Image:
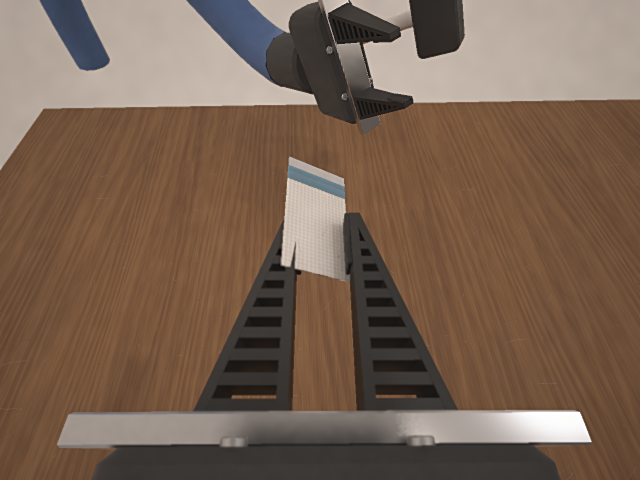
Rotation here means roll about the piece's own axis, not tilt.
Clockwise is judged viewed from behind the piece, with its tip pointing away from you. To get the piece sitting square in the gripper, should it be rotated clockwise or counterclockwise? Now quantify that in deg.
counterclockwise, 28.1°
